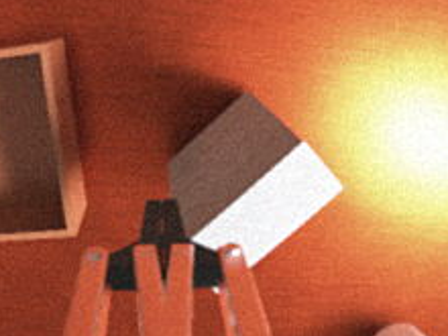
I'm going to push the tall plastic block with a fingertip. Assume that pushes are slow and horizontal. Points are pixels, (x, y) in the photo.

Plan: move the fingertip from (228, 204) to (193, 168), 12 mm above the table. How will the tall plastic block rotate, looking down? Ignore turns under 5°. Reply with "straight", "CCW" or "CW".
CW
